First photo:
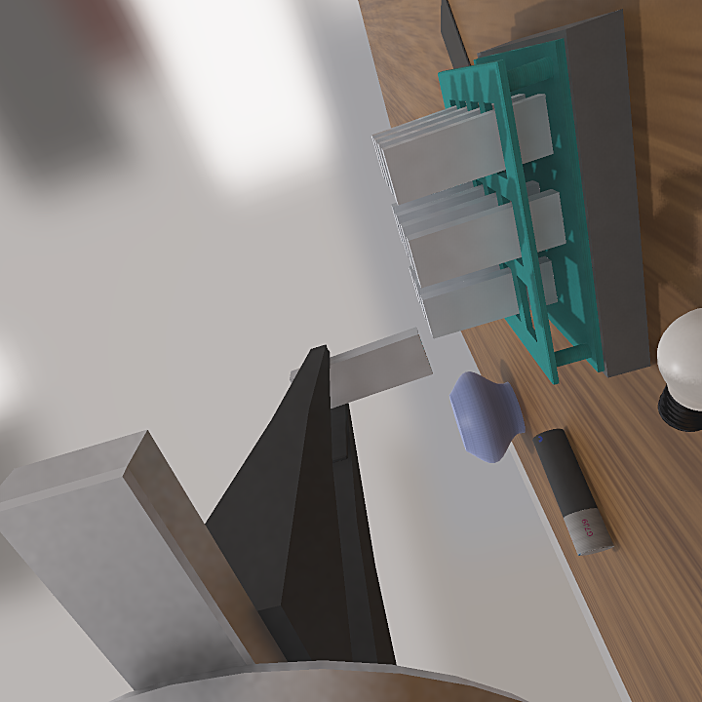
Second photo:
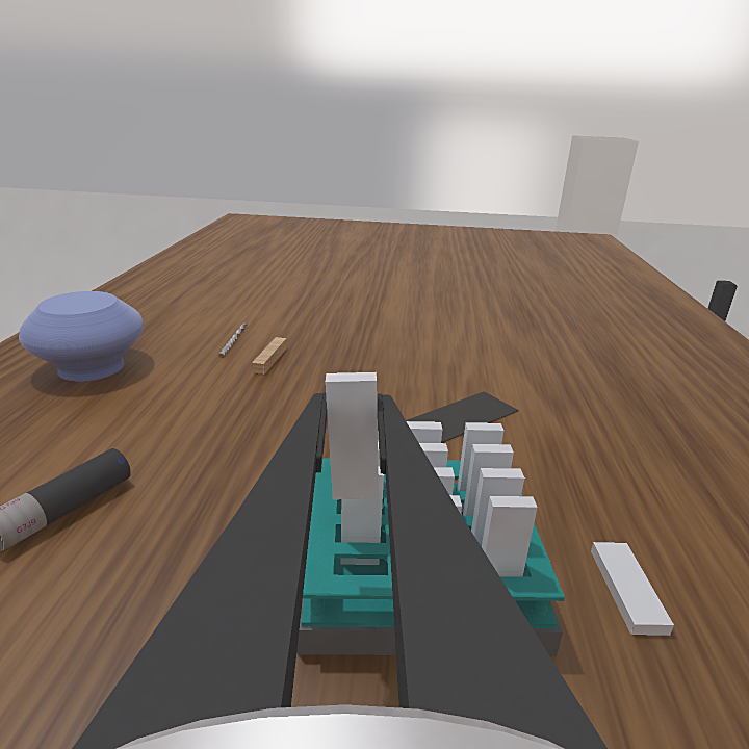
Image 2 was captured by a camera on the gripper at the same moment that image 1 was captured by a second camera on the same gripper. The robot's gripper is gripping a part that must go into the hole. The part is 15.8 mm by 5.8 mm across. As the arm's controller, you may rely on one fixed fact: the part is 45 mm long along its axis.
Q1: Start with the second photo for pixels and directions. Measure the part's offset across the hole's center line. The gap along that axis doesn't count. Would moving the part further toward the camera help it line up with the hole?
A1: No
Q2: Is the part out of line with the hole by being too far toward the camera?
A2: Yes
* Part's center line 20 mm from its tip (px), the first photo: (368, 370)
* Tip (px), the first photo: (424, 350)
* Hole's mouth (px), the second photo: (360, 564)
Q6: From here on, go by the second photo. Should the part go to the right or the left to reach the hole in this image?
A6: The right
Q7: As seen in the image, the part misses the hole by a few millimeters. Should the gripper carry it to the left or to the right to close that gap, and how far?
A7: To the right, 3 mm
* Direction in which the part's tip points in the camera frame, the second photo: [0.02, 0.90, 0.44]
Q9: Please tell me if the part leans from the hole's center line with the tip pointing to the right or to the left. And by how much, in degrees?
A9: 3° right
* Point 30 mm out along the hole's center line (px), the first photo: (437, 335)
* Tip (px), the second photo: (355, 493)
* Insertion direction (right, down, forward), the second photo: [-0.03, 0.90, 0.44]
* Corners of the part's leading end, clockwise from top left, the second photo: (333, 489), (378, 487), (378, 498), (332, 499)
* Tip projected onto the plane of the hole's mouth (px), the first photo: (531, 319)
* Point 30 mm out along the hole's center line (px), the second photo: (363, 501)
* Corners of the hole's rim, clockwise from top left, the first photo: (516, 275), (527, 285), (537, 342), (526, 329)
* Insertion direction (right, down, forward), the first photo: [0.95, -0.29, -0.12]
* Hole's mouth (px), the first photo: (527, 308)
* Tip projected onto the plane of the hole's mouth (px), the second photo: (353, 569)
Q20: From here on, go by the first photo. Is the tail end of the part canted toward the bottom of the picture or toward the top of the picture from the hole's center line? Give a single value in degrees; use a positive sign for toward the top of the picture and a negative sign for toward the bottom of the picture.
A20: -3
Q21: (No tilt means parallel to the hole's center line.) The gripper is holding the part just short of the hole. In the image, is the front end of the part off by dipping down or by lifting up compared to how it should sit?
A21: up
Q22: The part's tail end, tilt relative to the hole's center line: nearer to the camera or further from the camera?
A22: Further
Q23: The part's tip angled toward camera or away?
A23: toward
